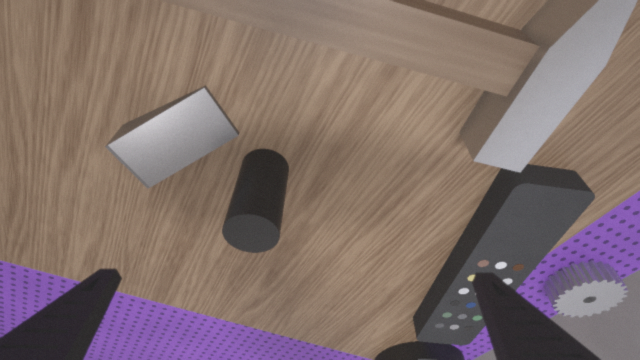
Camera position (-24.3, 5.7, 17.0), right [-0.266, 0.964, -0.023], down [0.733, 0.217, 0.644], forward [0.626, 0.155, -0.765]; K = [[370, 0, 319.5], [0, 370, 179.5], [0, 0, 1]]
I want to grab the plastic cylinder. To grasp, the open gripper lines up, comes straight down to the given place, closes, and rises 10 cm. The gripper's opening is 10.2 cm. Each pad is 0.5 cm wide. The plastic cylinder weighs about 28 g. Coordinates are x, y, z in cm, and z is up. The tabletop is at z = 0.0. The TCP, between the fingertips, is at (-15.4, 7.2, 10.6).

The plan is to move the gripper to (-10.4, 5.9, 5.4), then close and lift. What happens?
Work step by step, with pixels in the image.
Open fingertips: (147, 237) and (361, 239)
Their height above the table: 5.4 cm
Way in: clear.
Between the pads: nothing. They close 0.2 cm short of it.
Answer: The fingers miss it, and close on air.

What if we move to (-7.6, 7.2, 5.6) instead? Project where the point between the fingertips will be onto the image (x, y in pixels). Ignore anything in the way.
(268, 280)

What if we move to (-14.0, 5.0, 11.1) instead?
(208, 304)

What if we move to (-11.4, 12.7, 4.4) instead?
(391, 237)
